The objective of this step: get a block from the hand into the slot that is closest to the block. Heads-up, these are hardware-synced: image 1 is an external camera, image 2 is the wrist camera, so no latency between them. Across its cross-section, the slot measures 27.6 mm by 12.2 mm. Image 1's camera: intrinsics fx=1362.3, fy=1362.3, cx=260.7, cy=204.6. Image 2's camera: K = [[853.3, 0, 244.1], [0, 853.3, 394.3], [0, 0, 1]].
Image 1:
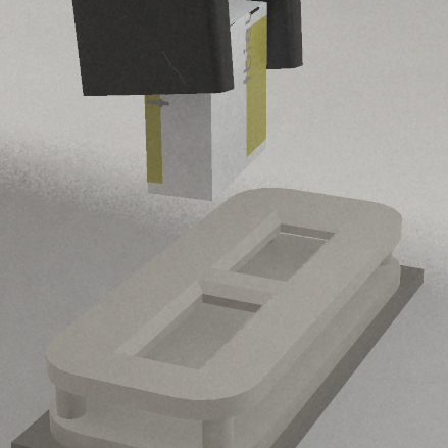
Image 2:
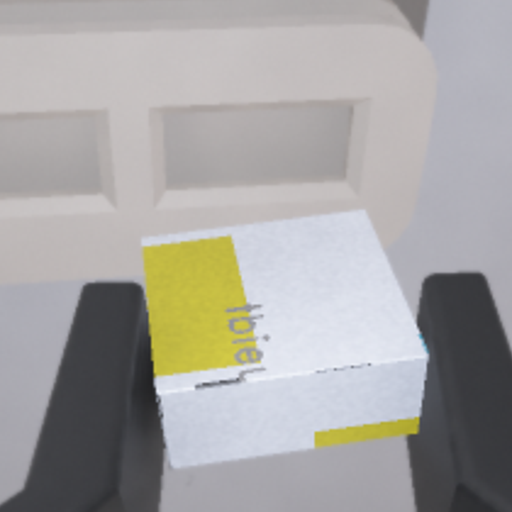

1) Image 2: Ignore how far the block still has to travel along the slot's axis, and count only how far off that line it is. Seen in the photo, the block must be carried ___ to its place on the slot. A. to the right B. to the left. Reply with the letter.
A

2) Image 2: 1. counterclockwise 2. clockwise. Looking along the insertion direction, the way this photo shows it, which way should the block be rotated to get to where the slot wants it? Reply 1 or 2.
2

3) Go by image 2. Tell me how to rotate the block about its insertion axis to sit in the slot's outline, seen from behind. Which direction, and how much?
Clockwise, 4.6 degrees

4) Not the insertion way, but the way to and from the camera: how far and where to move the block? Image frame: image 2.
1.4 mm farther from the camera
